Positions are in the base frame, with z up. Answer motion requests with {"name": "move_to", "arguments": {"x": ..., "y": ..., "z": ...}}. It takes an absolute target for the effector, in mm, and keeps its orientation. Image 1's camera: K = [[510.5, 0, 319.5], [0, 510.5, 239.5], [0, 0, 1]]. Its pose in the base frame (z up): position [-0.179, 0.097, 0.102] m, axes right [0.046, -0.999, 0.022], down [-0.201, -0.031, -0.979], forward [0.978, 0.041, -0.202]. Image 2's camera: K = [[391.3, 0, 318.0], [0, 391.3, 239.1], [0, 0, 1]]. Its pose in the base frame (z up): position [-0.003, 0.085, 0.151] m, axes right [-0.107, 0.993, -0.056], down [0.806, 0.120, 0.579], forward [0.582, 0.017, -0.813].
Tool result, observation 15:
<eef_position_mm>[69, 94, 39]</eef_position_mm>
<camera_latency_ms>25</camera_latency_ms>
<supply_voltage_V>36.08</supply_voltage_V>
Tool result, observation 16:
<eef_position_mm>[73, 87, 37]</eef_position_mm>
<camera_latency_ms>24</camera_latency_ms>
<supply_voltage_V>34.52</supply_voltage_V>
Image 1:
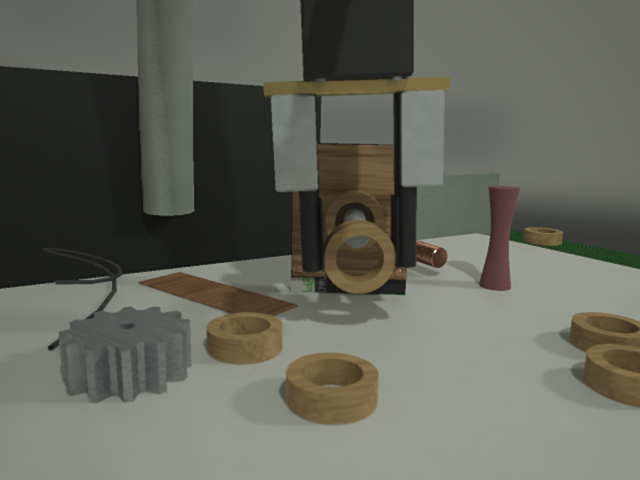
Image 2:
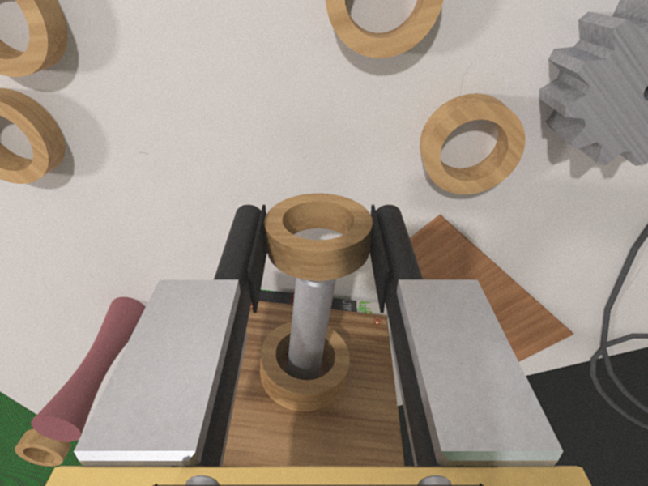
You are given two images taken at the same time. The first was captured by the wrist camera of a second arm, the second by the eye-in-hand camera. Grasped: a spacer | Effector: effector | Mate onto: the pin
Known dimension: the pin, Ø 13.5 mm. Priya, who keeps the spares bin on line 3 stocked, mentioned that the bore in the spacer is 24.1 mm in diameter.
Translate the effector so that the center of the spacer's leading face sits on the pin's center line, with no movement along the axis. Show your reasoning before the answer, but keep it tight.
Now at [73, 87, 37]
Move by [0, 0, 9]
x: 73 + 0 = 73
y: 87 + 0 = 87
z: 37 + 9 = 46
Final answer: {"name": "move_to", "arguments": {"x": 73, "y": 87, "z": 46}}
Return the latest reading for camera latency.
24 ms
